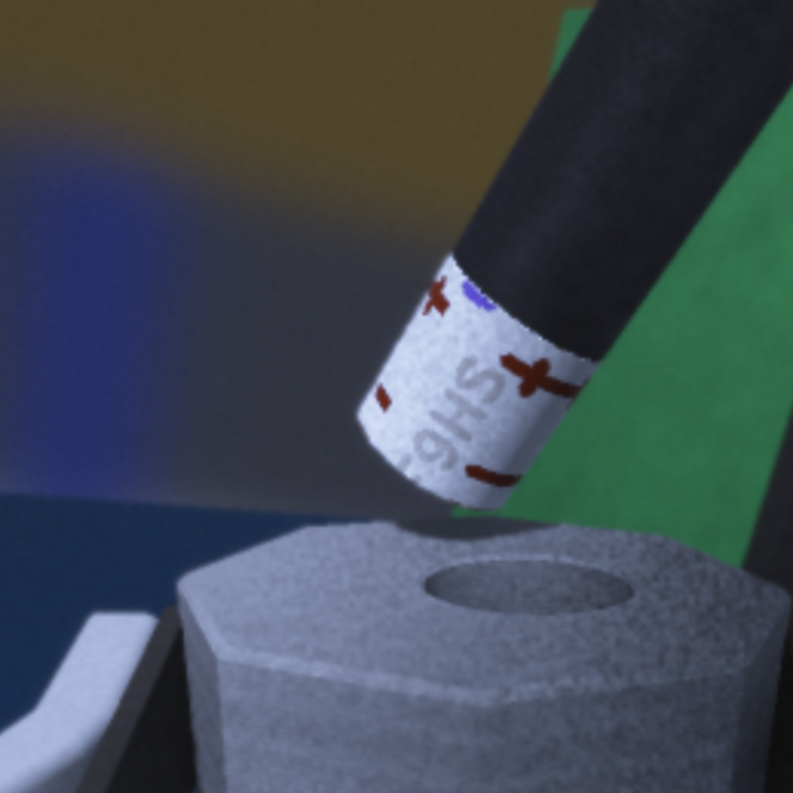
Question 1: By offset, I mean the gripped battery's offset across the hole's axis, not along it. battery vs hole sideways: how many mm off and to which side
10.1 mm, left
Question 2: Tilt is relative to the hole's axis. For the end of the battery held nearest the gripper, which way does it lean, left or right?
right
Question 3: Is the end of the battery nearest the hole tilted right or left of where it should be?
left
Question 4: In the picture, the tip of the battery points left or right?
left
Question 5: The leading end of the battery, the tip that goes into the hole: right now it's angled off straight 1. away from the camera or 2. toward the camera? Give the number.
1
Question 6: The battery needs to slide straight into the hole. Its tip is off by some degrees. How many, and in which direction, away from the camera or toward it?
11.9 degrees, away from the camera.
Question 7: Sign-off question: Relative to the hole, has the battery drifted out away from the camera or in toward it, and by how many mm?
Out away from the camera, 19.1 mm
